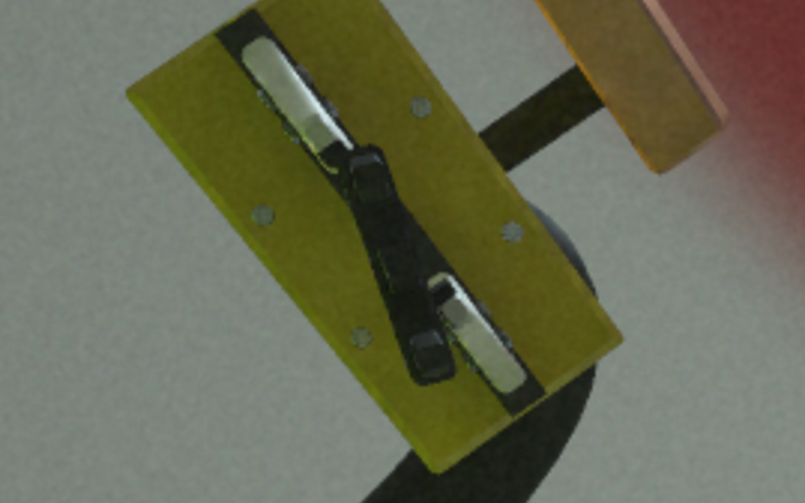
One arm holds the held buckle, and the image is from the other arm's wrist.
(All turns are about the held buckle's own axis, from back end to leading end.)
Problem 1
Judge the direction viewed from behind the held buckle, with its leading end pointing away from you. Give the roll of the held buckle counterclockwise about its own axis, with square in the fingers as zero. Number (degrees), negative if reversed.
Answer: +20
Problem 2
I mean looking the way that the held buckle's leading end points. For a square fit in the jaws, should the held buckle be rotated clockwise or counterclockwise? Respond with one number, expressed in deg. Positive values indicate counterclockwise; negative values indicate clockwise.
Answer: -20
